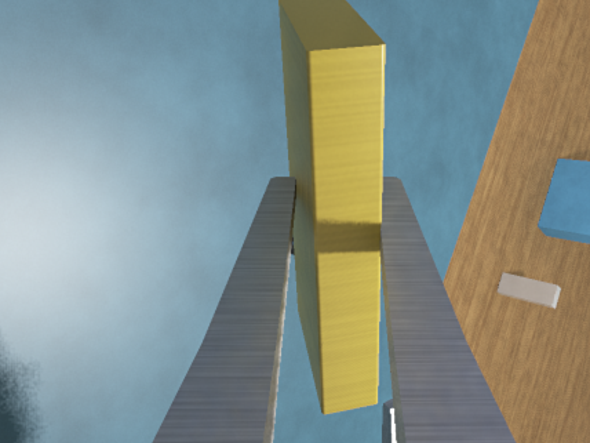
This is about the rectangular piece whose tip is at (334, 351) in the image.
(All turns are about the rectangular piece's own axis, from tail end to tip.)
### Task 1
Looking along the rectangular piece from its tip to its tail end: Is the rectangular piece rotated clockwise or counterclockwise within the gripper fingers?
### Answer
clockwise
